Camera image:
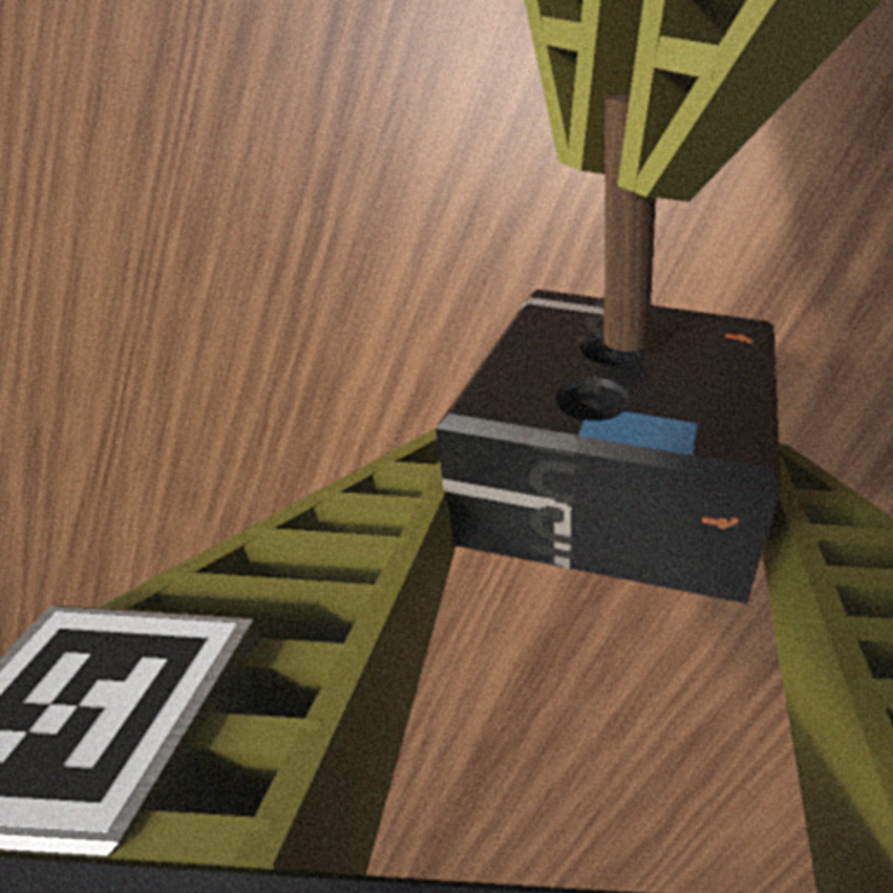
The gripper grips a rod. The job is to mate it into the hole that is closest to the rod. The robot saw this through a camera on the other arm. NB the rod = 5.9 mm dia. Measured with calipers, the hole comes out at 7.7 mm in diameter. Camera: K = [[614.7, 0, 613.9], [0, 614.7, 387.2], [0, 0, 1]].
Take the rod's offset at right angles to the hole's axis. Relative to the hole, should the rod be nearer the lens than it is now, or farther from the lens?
Farther

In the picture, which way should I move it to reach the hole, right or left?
left

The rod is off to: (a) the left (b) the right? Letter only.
b

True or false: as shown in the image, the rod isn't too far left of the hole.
True

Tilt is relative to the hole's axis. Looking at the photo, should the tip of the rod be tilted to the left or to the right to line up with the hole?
To the left.

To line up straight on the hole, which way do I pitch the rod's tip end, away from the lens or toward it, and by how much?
Away from the lens, 3°
